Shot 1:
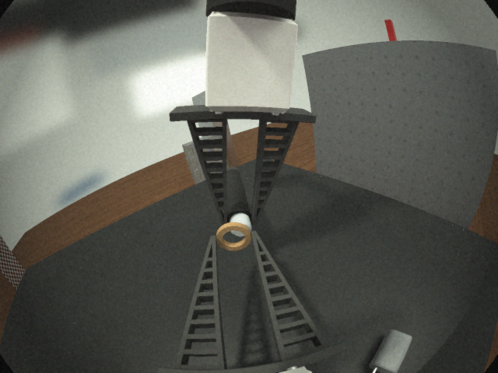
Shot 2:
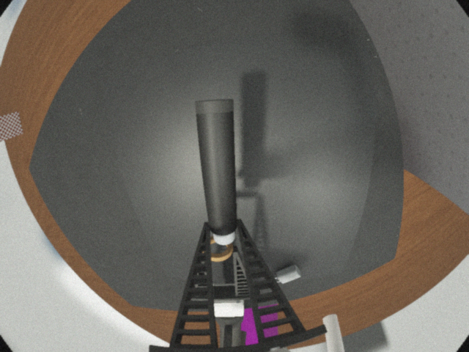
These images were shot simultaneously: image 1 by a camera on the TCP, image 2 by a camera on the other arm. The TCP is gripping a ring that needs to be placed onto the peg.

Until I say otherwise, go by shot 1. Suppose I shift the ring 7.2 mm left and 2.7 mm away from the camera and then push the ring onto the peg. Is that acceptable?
Not yet. That move goes the wrong way. Tilt the ring's back end 2° right, pivoting on its leading end. Move the ring 7.2 mm right and 2.7 mm away from the camera. Then slide it straight on.
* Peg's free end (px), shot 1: (241, 230)
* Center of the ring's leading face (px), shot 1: (233, 235)
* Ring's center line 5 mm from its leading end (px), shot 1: (233, 239)
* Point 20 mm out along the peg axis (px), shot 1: (244, 247)
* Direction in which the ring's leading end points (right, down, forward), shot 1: [-0.11, -0.48, 0.87]
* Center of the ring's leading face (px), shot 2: (217, 245)
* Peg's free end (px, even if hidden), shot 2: (224, 238)
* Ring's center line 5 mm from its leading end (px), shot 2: (217, 249)
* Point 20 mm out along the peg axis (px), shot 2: (225, 252)
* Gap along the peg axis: 7.1 mm
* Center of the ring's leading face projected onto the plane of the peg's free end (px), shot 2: (216, 240)
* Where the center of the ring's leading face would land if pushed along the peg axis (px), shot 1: (232, 229)
